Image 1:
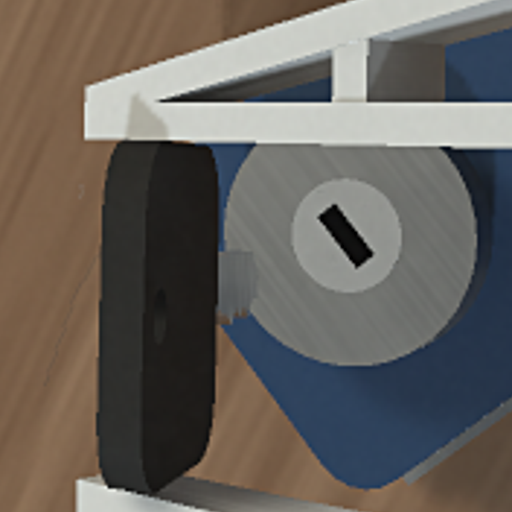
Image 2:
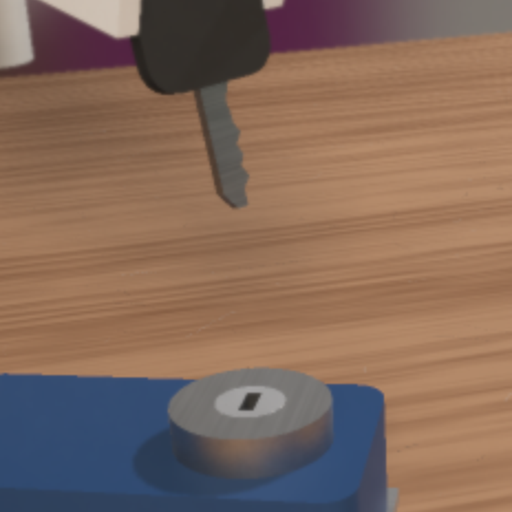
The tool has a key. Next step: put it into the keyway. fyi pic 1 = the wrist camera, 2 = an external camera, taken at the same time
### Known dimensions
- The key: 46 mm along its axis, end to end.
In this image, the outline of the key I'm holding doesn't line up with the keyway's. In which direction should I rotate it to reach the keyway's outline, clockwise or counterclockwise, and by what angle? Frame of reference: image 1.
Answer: Counterclockwise, 40°.

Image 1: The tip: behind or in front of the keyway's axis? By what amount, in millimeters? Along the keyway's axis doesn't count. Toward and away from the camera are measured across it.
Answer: 0.9 mm in front

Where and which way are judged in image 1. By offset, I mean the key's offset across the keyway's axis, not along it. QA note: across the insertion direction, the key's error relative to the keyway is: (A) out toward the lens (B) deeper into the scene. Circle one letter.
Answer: A

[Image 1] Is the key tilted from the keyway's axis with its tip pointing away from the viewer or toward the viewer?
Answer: away

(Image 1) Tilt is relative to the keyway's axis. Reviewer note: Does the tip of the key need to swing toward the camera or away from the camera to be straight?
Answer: The tip needs to swing 10° toward the camera.
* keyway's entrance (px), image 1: [345, 235]
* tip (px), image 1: [246, 286]
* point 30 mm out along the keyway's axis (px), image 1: [252, 257]
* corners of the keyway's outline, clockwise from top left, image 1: [317, 217], [334, 202], [374, 254], [356, 268]
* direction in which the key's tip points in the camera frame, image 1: [0.31, 0.04, 0.95]
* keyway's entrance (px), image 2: [250, 401]
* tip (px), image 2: [240, 206]
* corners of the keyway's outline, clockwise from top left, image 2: [247, 392], [261, 393], [252, 410], [238, 410]
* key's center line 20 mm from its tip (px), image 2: [214, 90]
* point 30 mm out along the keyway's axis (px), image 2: [238, 242]
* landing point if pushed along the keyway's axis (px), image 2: [254, 395]
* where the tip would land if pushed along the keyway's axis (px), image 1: [359, 255]

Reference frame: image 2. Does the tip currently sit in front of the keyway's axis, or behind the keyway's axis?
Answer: behind
